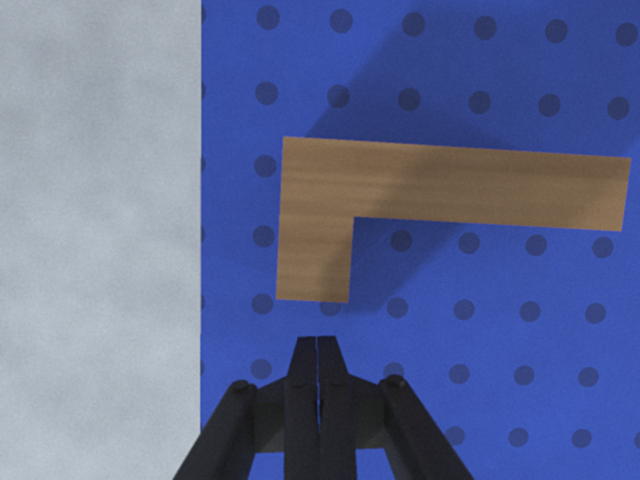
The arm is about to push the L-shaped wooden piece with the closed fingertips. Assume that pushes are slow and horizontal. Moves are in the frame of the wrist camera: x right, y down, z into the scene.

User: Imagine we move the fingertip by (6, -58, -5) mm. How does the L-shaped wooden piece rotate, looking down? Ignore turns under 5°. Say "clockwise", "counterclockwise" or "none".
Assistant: clockwise

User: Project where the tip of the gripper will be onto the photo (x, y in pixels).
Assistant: (333, 197)

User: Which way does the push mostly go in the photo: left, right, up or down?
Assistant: up
